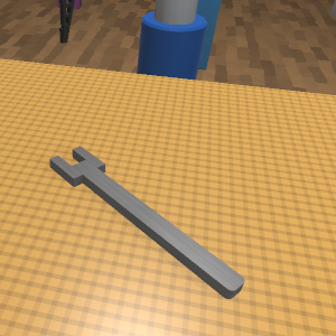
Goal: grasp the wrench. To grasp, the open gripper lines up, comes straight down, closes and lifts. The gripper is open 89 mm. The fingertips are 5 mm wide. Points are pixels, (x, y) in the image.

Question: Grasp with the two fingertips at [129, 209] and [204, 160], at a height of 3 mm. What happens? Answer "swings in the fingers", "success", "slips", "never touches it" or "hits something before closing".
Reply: hits something before closing
